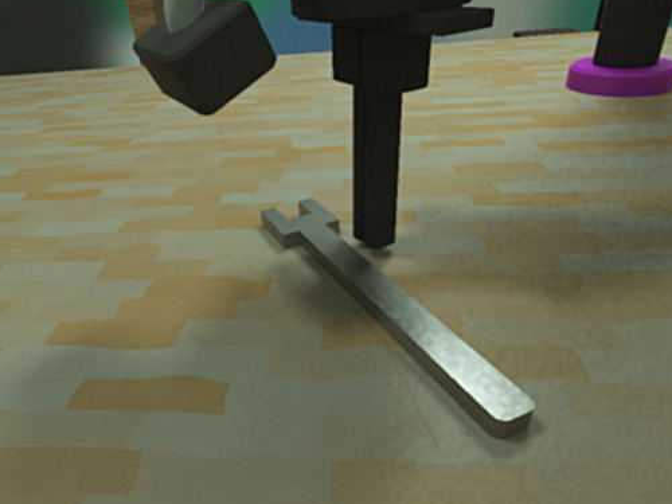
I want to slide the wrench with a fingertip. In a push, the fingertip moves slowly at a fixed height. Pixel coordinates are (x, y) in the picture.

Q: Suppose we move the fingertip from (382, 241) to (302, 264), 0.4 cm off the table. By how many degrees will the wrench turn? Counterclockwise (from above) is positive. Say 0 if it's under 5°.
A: 19
